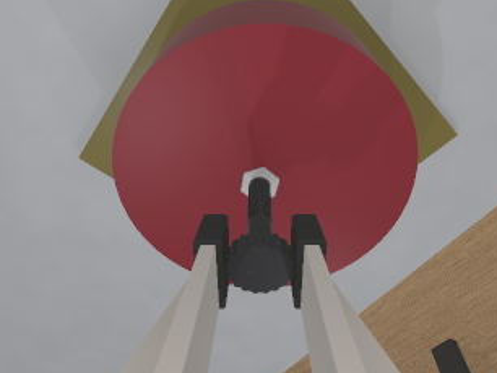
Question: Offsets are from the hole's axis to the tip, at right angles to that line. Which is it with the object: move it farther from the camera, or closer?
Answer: Move it farther from the camera, 2.2 mm.
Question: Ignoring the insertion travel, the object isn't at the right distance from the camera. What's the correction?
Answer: Move it farther from the camera.
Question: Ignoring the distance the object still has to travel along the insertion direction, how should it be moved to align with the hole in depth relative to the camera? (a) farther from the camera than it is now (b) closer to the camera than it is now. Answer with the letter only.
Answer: a
